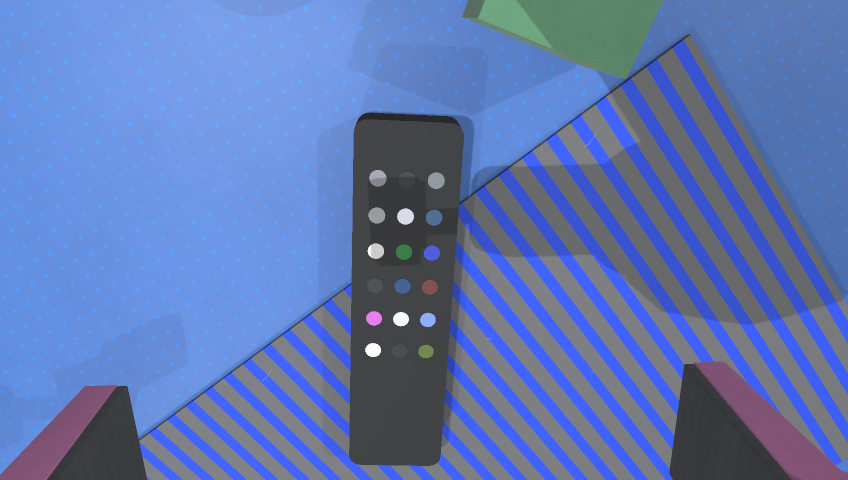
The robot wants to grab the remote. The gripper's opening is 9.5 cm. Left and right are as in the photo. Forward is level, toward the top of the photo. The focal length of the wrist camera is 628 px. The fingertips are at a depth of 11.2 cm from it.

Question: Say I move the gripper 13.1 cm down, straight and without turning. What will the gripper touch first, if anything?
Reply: Nothing
